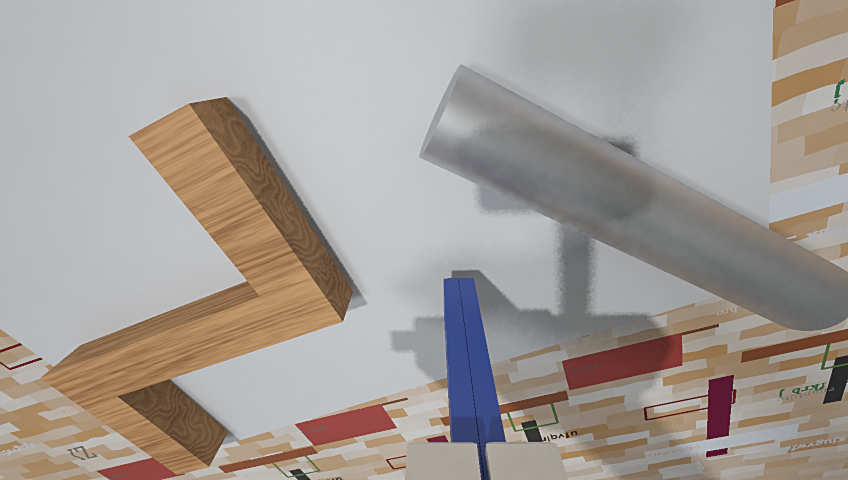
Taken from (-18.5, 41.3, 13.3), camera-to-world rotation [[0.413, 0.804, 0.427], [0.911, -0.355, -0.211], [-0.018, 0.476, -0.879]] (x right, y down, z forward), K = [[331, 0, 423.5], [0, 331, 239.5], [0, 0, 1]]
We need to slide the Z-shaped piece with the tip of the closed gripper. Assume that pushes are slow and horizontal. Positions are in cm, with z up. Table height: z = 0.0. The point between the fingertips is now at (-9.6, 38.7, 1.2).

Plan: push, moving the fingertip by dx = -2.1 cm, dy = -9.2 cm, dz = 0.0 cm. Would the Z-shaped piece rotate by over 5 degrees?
No.

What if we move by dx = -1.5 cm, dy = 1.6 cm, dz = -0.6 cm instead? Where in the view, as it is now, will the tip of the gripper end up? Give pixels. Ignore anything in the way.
(478, 243)
